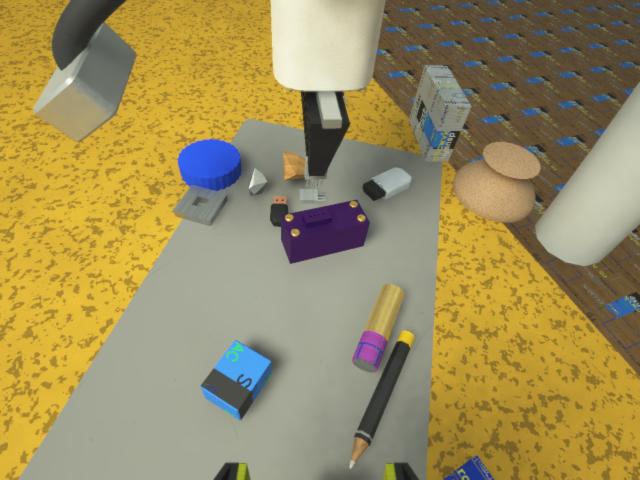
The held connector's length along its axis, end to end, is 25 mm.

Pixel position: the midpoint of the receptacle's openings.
[317, 214]
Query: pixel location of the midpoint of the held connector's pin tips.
[314, 185]
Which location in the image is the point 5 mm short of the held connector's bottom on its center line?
[315, 180]
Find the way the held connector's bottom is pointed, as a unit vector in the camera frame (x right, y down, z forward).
[-0.11, 0.62, 0.77]
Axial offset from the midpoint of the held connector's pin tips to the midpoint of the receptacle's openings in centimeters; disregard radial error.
3.26 cm
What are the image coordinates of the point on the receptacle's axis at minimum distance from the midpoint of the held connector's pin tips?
[320, 183]
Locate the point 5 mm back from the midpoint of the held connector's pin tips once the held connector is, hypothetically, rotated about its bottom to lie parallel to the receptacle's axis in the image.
[314, 180]
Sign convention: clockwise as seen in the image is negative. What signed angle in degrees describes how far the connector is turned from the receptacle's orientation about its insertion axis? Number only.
-13
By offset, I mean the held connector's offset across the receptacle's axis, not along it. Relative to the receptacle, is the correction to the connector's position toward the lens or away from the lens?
Away from the lens
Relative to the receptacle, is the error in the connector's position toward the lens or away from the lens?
Toward the lens
